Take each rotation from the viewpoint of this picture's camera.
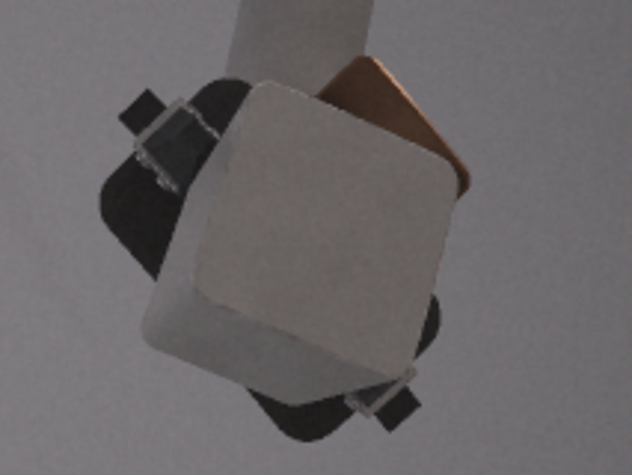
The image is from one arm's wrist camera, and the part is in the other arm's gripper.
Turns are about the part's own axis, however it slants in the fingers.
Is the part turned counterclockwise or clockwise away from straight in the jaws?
Counterclockwise
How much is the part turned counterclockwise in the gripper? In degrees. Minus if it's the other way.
27.7
